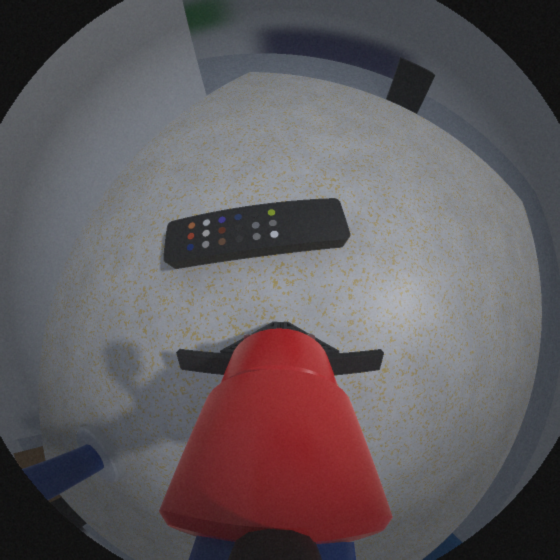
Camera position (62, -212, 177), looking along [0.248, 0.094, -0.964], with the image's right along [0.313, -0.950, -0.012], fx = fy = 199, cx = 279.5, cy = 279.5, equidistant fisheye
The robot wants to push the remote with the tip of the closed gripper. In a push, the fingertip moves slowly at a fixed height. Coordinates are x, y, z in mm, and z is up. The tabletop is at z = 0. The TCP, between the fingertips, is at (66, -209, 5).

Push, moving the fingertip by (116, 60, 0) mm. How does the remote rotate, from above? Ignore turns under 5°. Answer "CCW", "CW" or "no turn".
CCW

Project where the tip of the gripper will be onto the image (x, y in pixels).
(261, 201)

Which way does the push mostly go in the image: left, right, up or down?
up

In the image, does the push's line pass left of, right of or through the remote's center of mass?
Right of it

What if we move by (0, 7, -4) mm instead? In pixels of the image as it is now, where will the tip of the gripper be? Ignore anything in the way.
(272, 325)

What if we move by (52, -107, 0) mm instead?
(401, 305)

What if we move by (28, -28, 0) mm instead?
(320, 306)
